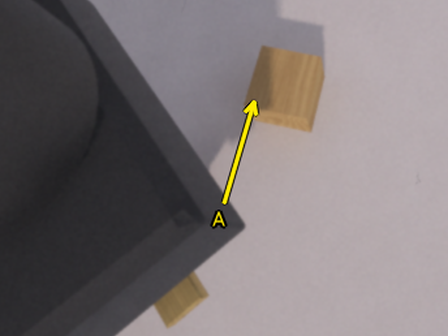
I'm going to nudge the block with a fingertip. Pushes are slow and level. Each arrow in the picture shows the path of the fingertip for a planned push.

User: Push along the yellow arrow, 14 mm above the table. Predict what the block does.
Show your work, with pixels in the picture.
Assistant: The push goes from (224, 202) to (253, 102).
In the picture, it goes mostly up.
The center of mass is at (287, 90).
The push's line passes left of the center of mass.
Pushing up, left of the center of mass, turns it clockwise.
Answer: It slides, and turns clockwise by about 40° (seen from above).
